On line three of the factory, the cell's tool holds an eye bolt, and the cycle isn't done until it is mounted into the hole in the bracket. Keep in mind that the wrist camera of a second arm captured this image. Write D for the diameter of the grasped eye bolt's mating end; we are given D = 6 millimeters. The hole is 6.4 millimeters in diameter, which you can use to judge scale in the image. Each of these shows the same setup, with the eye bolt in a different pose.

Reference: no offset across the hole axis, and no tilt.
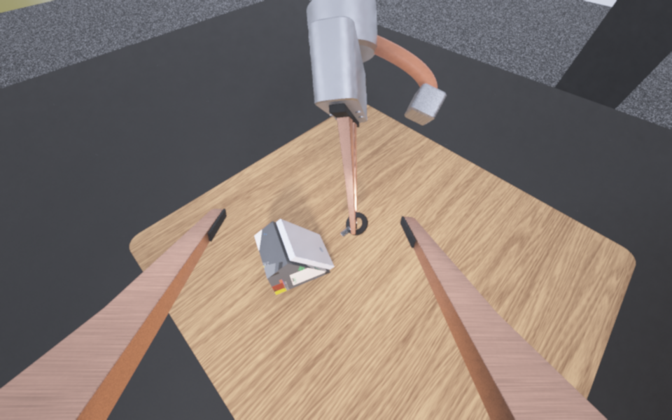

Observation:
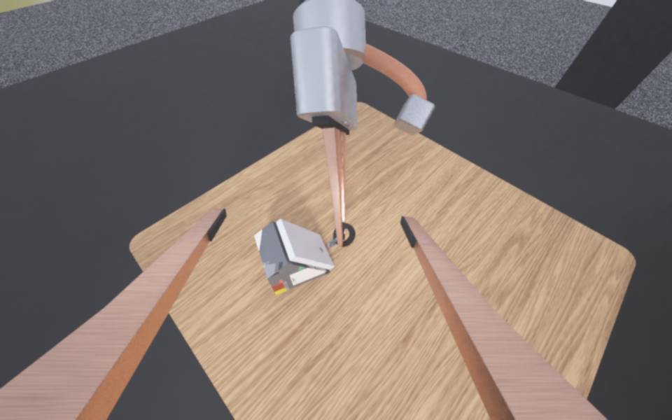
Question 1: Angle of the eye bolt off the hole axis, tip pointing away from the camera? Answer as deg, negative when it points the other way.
0
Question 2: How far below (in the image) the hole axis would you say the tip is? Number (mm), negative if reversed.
1

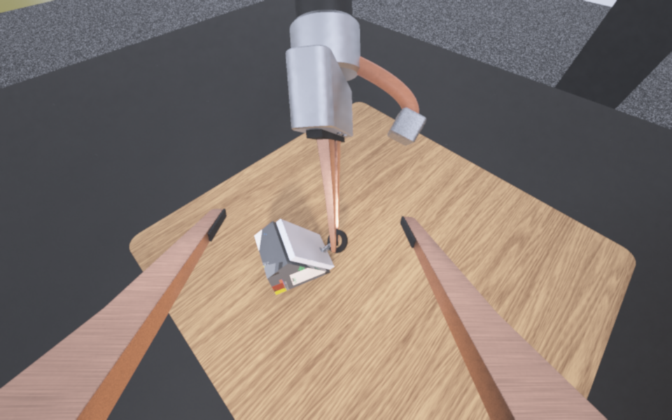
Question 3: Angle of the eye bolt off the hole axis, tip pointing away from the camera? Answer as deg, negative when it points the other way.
8
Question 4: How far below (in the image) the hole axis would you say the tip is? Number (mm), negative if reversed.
2

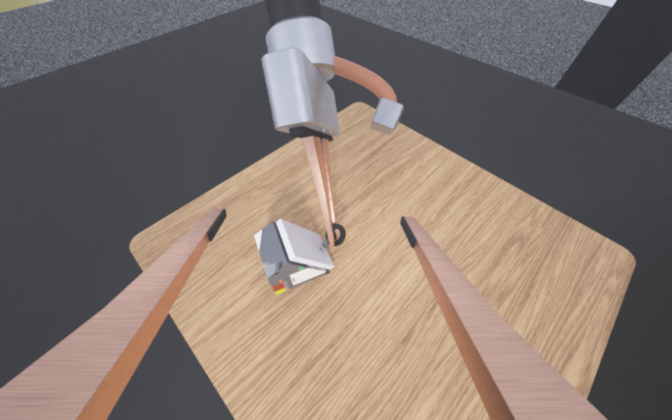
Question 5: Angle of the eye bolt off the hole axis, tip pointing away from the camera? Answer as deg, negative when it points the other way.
0
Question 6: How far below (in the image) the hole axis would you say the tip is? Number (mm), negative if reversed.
-2

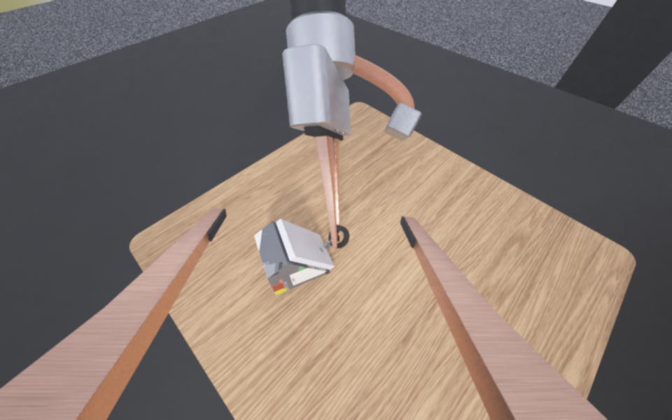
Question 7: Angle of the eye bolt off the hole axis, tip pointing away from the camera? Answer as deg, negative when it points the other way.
0
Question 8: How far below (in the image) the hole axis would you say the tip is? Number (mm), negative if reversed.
0
